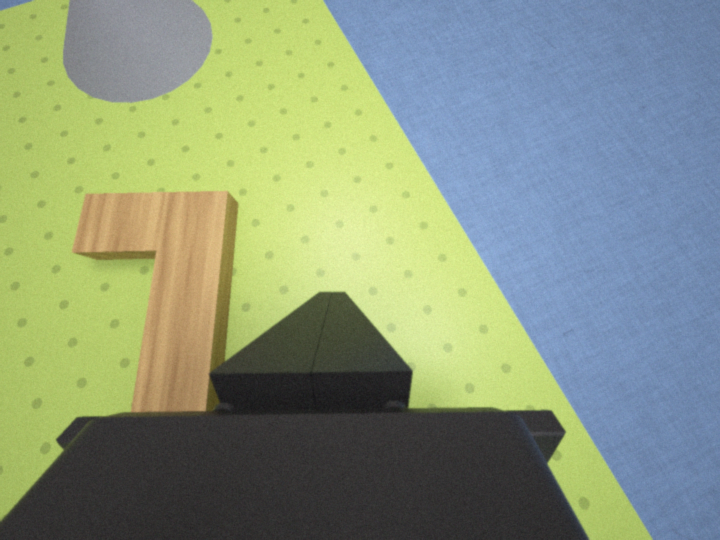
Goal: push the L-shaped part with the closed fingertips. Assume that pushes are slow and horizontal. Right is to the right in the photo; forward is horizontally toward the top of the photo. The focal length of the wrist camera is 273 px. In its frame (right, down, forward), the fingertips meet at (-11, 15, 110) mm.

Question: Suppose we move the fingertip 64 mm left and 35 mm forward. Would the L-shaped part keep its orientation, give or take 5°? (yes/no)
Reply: no

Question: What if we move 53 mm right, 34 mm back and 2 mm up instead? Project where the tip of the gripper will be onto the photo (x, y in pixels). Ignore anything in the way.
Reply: (476, 398)
